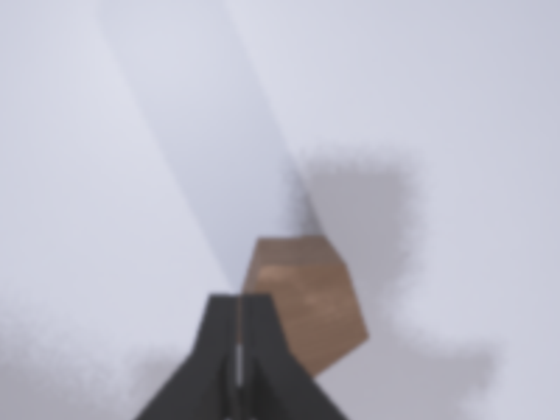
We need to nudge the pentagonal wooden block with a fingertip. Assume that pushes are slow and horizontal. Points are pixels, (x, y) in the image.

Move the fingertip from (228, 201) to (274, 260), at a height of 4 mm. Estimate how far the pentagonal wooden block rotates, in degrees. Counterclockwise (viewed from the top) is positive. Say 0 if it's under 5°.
0

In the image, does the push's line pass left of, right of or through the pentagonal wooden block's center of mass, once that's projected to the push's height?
Through it

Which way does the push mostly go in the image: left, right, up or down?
down
